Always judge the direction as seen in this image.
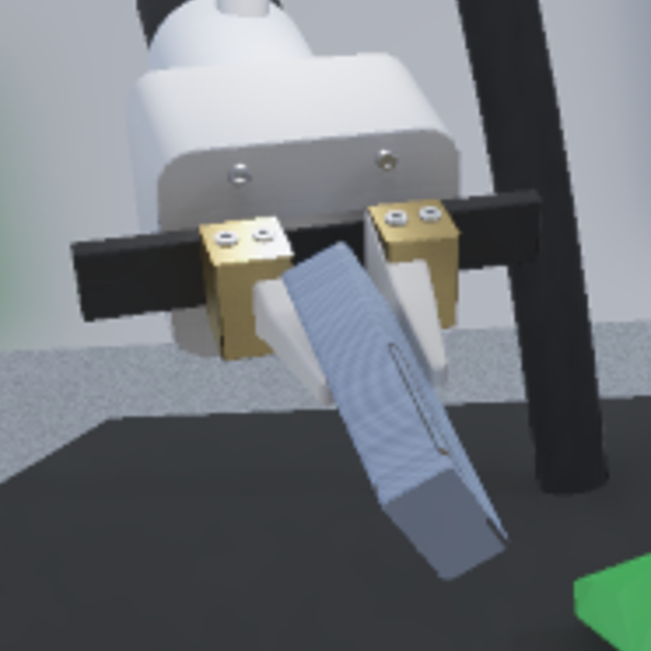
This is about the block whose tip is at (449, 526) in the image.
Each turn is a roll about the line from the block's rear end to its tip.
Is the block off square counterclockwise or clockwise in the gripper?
counterclockwise
